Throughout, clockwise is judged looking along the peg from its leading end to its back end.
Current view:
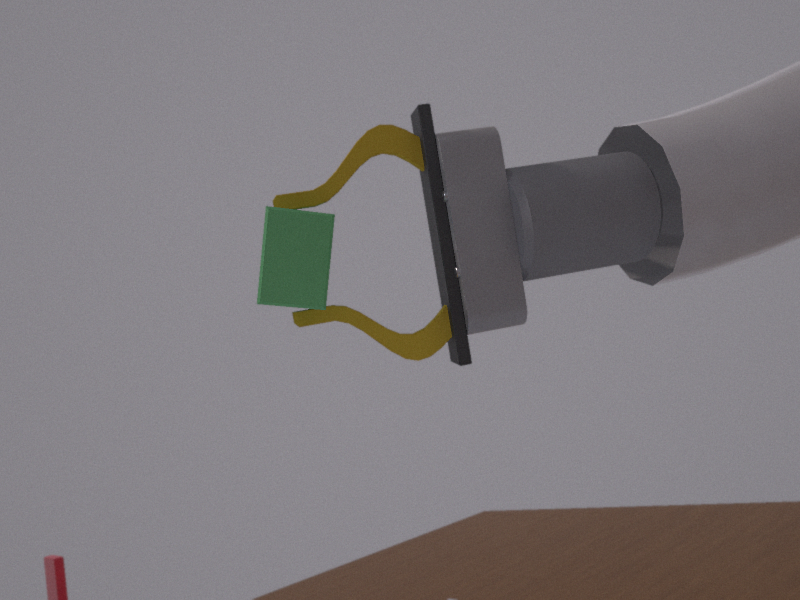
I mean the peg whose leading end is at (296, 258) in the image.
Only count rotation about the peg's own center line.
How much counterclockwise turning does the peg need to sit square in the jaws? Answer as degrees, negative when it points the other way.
15
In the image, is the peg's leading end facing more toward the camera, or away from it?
toward
